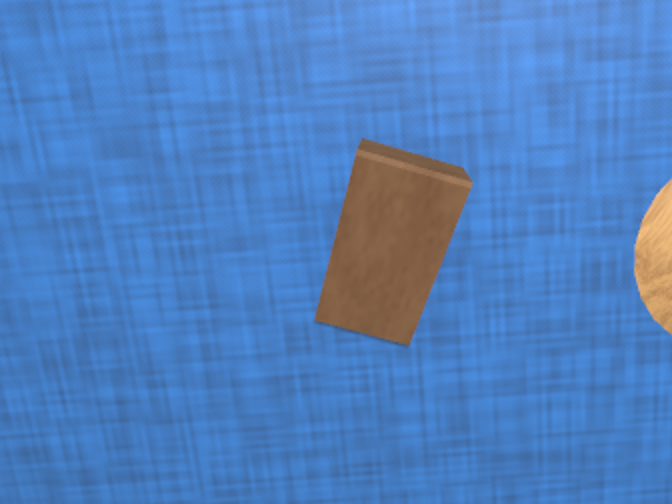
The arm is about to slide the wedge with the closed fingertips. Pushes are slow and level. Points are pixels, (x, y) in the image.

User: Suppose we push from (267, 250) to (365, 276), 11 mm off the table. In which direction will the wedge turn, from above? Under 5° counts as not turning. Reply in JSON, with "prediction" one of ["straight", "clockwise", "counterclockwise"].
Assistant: {"prediction": "counterclockwise"}

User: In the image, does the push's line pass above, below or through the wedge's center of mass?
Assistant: Below it

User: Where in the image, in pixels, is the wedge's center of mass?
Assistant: (394, 226)
